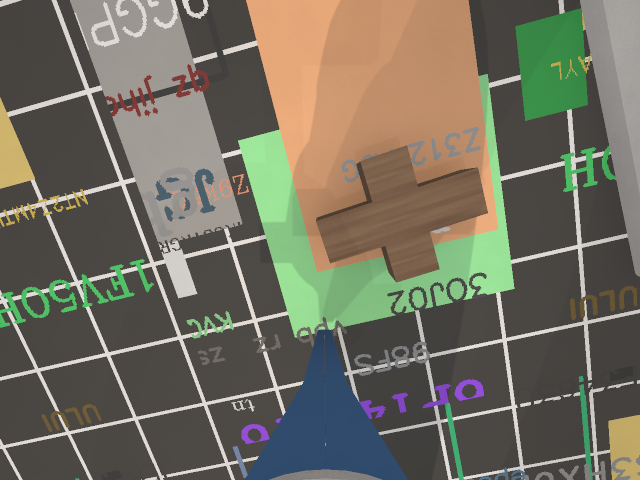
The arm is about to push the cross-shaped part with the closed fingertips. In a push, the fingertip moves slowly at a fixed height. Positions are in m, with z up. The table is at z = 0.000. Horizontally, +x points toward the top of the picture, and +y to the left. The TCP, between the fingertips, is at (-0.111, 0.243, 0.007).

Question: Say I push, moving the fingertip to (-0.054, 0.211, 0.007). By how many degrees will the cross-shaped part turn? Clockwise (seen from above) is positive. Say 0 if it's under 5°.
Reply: 0

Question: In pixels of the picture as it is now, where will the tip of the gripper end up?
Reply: (386, 231)

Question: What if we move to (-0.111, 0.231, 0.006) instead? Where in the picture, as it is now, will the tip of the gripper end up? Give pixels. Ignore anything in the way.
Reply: (346, 331)

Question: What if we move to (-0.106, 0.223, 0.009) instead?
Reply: (361, 325)
